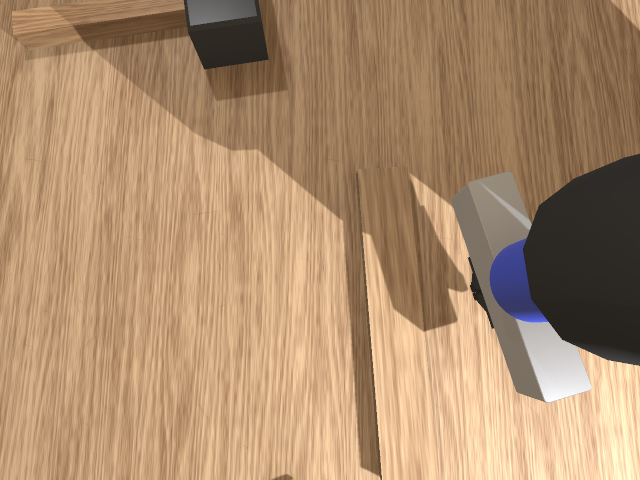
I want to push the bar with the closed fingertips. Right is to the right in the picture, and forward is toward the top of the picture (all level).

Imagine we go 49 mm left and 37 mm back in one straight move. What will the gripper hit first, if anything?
The bar
